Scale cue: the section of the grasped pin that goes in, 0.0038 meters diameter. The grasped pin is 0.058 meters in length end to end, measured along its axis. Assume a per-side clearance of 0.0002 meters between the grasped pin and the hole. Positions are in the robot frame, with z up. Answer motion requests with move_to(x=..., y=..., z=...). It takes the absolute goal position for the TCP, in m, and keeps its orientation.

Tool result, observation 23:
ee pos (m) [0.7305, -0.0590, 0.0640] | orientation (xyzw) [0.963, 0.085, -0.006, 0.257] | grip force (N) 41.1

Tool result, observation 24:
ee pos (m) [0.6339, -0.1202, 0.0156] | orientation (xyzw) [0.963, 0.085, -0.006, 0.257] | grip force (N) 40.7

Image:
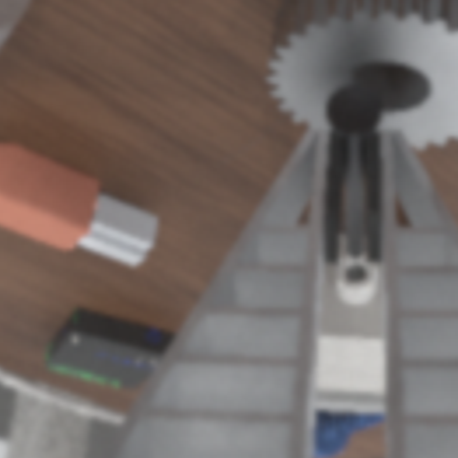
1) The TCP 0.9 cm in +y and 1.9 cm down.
move_to(x=0.6339, y=-0.1112, z=-0.0034)
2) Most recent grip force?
40.7 N
